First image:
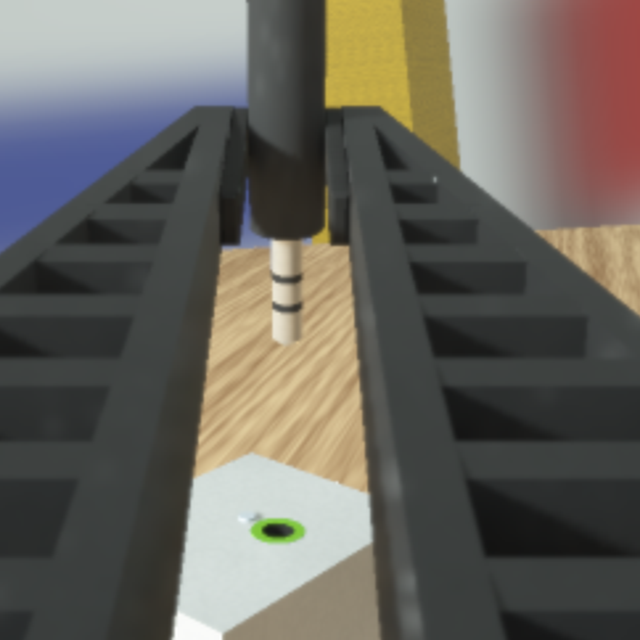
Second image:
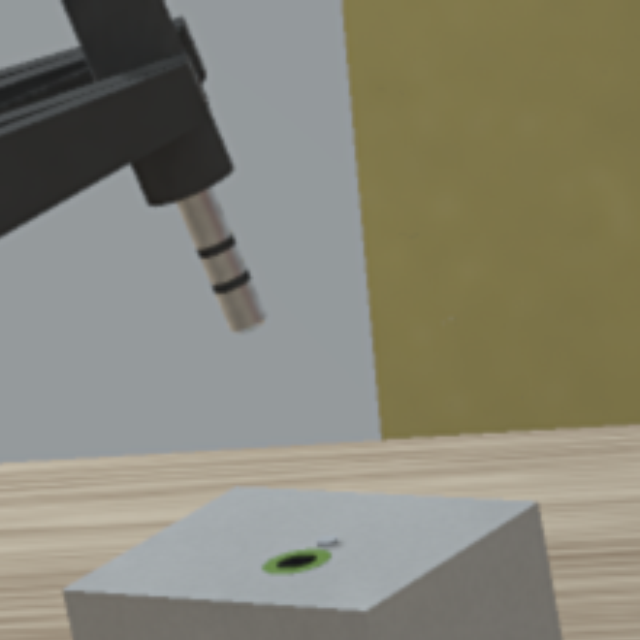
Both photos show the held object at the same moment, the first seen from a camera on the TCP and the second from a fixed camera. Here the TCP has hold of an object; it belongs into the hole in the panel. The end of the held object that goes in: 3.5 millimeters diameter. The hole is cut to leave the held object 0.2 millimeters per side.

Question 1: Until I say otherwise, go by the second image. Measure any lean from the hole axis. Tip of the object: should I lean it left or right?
Left.
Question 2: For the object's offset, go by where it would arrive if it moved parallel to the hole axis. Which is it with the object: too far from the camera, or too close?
Too close to the camera, 0.7 mm.
